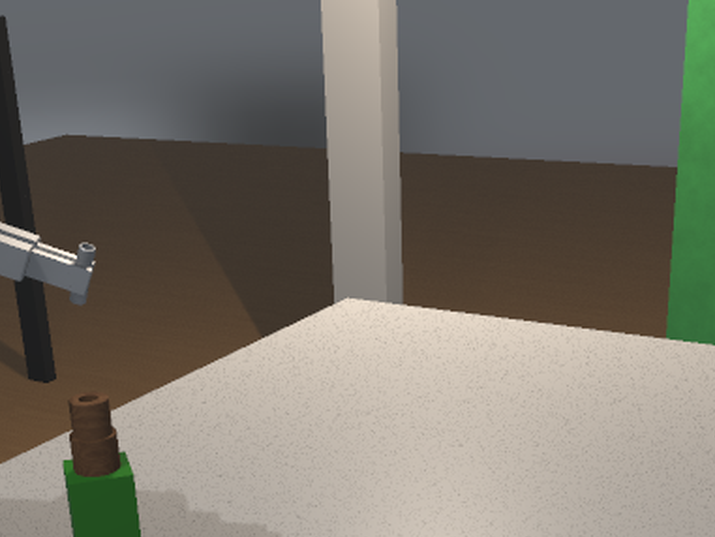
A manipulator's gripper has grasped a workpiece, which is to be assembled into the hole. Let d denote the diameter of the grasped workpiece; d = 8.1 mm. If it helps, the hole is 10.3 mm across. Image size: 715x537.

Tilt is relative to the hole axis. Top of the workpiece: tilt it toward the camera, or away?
Away
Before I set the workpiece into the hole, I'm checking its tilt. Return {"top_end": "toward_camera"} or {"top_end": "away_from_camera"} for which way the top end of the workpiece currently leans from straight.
{"top_end": "toward_camera"}
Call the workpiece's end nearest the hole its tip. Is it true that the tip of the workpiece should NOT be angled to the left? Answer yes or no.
yes
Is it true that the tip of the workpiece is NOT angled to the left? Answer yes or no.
no
